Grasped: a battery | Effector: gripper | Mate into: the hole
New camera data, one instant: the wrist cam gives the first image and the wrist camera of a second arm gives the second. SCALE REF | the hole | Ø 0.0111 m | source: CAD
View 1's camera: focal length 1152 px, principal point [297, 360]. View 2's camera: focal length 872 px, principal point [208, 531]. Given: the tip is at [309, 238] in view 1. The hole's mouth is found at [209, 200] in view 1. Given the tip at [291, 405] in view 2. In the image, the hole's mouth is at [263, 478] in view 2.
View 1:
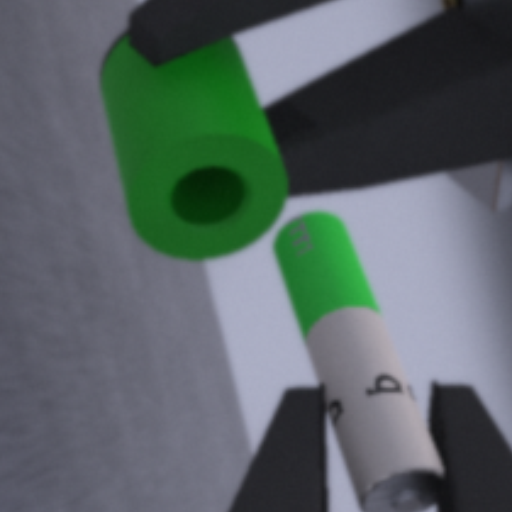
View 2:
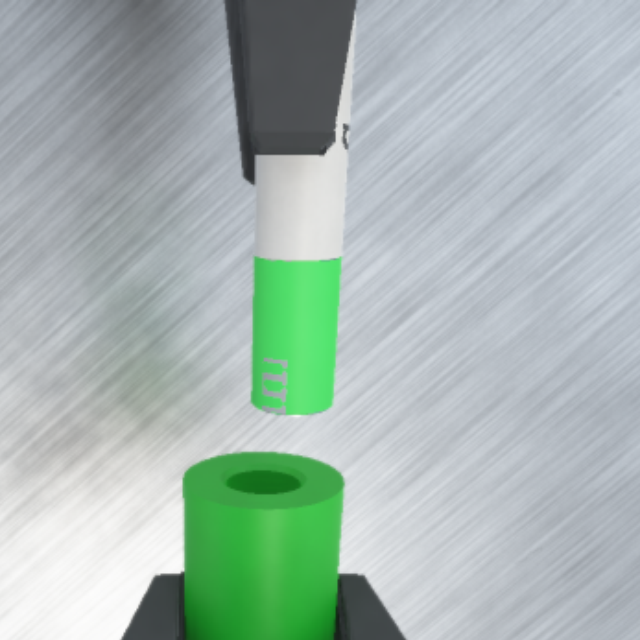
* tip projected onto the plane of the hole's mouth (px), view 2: [287, 508]
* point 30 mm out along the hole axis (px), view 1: [253, 349]
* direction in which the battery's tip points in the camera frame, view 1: [-0.24, -0.73, 0.64]
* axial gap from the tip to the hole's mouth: 14.5 mm
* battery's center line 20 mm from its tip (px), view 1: [348, 343]
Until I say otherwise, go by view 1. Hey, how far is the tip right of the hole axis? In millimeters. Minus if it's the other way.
11.8
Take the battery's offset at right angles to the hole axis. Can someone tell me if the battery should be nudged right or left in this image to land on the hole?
It should be nudged left.
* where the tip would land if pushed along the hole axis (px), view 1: [285, 172]
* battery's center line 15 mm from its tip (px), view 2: [296, 285]
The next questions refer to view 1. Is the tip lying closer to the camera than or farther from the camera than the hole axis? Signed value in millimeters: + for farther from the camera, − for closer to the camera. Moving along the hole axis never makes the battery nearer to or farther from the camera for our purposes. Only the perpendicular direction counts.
-0.4
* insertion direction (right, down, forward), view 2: [0.00, 0.91, 0.41]
